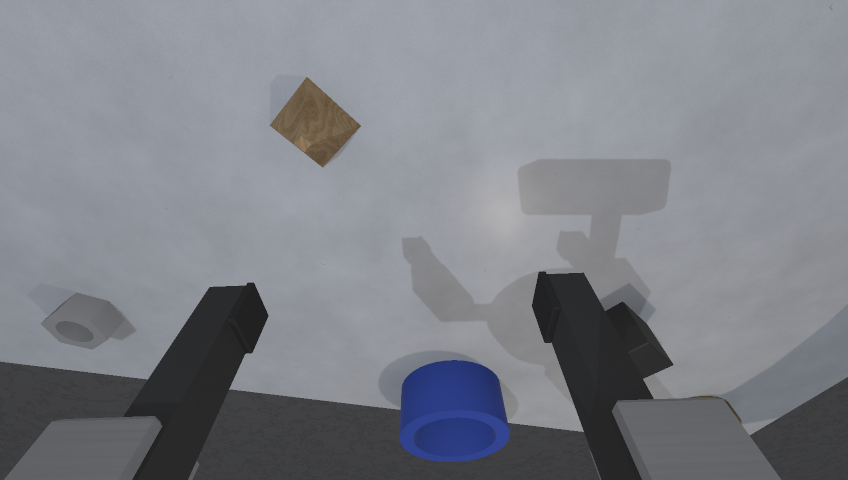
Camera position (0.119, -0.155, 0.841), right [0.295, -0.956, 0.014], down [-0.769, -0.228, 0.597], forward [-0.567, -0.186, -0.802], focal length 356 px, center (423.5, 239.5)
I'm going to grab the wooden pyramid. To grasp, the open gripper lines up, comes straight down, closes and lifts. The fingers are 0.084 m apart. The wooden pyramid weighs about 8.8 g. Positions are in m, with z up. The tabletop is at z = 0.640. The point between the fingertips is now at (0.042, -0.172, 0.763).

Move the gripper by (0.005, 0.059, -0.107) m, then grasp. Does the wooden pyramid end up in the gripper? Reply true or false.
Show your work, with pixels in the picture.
Open fingertips: (215, 116) and (379, 109)
Their height above the table: 0.016 m
Way in: clear.
The fingers overlap it by 0.010 m from their tips.
They meet a corner or a slope.
That's too steep for friction to hold.
Answer: false

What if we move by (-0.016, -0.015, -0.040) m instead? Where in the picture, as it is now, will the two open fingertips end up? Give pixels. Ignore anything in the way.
(328, 262) and (523, 254)

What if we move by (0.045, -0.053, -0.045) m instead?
(458, 155) and (689, 146)

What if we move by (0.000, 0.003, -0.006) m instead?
(258, 283) and (520, 273)

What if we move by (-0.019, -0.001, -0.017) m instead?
(280, 300) and (501, 292)
